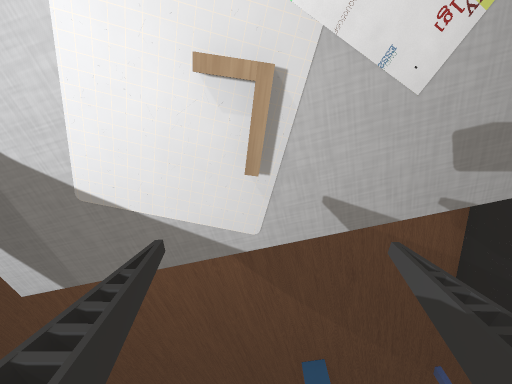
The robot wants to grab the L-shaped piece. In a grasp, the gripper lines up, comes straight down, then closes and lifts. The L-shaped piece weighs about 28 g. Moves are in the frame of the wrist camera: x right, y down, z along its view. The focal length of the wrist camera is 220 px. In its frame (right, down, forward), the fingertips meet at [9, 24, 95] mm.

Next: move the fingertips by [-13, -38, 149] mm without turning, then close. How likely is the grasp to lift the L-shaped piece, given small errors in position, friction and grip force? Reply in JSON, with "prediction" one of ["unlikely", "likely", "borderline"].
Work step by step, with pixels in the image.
Open fingertips: [208, 177] and [296, 178]
Their height above the table: 7 mm
Way in: clear.
Between the pads: nothing. They close 5 mm to the side of it.
Answer: {"prediction": "unlikely"}
